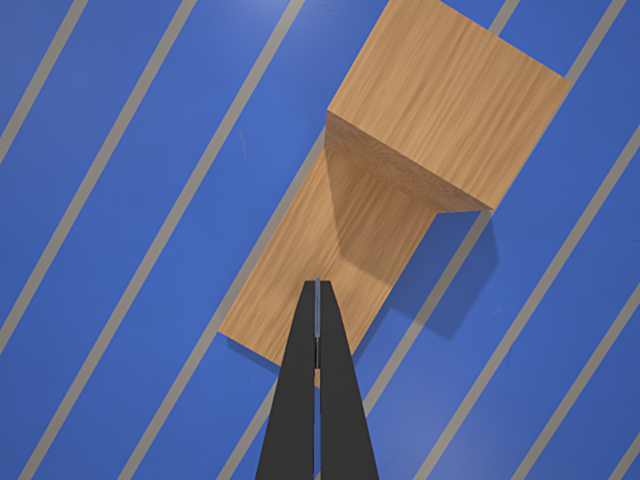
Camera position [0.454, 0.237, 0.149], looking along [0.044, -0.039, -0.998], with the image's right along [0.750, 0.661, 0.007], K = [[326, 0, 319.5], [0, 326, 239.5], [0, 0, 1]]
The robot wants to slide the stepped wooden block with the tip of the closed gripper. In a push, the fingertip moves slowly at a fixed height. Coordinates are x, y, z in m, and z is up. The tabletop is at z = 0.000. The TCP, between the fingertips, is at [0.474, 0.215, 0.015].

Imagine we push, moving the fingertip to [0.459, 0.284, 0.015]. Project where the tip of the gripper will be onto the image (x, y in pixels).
[402, 143]

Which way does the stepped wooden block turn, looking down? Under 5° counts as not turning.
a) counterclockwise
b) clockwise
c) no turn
c

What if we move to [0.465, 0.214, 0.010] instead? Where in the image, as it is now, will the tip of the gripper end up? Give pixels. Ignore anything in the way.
[301, 277]

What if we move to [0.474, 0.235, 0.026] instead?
[353, 258]

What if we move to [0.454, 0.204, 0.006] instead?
[269, 276]
